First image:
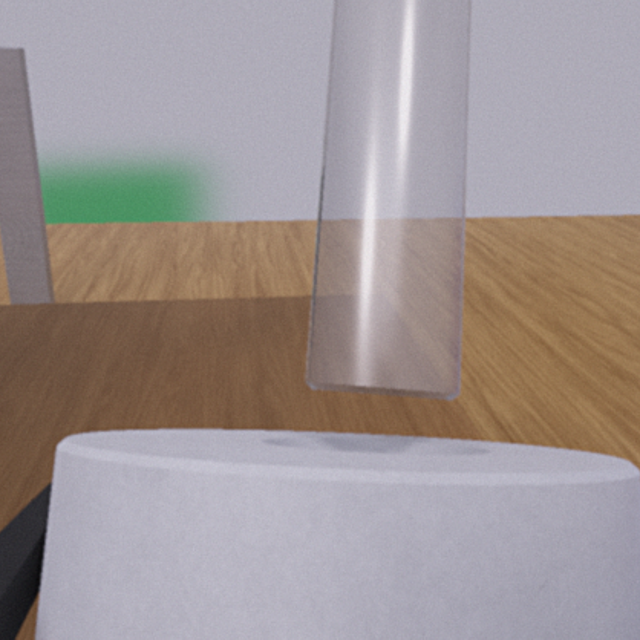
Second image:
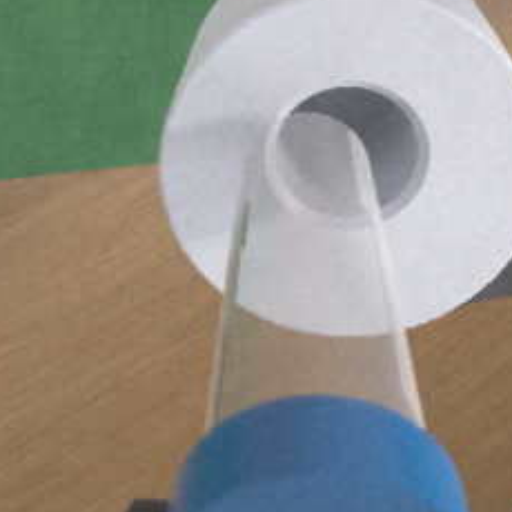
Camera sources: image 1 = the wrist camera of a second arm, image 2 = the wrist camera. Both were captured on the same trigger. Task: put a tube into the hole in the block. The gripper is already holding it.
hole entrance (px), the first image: (373, 445)
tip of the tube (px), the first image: (381, 394)
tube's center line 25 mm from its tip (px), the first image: (388, 242)
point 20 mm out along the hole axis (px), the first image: (374, 308)
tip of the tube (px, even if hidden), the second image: (304, 171)
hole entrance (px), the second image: (346, 158)
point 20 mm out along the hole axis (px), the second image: (351, 205)
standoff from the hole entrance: 7.3 mm
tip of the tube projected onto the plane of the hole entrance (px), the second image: (305, 155)
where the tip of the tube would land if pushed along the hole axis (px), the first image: (380, 442)
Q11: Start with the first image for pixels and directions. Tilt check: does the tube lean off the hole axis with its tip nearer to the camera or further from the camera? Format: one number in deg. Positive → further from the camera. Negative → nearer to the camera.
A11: 1
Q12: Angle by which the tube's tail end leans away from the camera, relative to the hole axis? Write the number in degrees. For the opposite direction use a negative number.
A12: -1
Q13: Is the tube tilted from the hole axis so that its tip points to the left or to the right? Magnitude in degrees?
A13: 3° left
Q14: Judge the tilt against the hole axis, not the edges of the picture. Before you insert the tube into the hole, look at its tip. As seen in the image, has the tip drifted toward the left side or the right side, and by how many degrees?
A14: The left side, 3 degrees
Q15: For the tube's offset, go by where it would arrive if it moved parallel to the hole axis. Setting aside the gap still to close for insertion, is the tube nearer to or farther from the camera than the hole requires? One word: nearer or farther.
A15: farther
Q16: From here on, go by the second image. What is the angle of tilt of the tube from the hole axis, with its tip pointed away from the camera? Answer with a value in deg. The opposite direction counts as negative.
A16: 3
